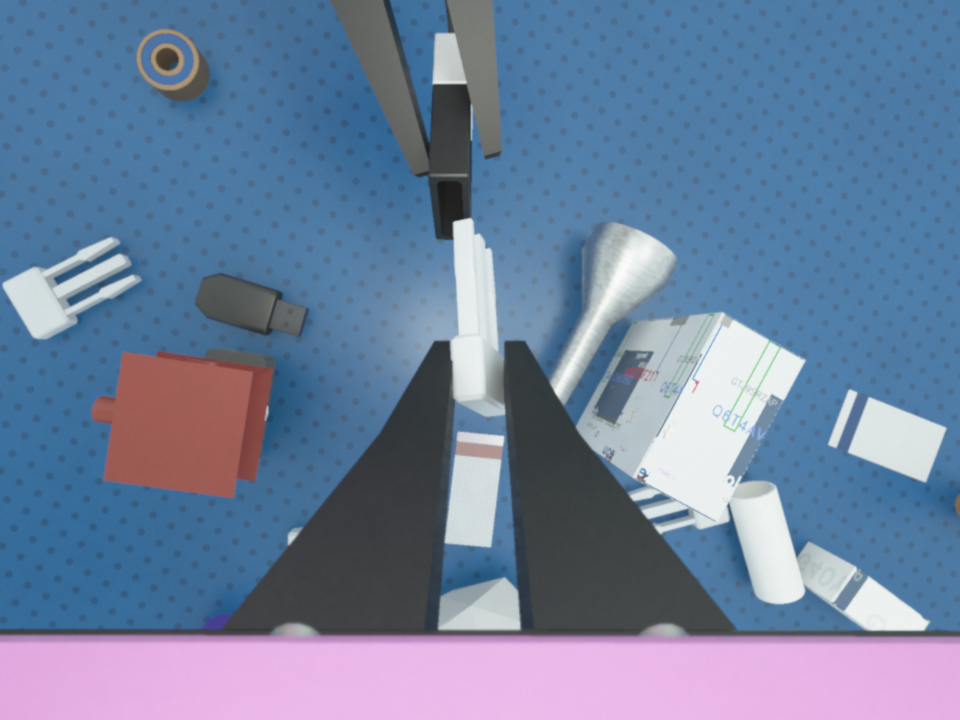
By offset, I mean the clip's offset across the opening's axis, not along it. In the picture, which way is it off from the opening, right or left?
right
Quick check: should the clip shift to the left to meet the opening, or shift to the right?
It should shift to the left.
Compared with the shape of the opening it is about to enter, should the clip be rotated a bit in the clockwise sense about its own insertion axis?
Yes
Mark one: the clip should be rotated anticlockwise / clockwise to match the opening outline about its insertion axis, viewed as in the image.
clockwise
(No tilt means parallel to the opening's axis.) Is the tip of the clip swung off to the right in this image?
No.
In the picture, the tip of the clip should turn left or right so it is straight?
right
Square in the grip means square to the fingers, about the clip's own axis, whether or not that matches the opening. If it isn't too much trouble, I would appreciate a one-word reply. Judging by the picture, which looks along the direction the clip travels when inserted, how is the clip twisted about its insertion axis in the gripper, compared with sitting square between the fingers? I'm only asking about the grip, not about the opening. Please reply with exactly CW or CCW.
CCW
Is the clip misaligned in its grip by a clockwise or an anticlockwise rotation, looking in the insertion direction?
Anticlockwise
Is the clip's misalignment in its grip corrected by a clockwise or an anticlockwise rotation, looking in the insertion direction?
Clockwise
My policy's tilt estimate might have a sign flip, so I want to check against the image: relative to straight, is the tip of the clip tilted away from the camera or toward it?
The tip is tilted toward the camera.
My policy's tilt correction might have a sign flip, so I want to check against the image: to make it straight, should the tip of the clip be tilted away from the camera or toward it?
The tip should be tilted away from the camera.
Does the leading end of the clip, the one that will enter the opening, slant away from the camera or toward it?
toward
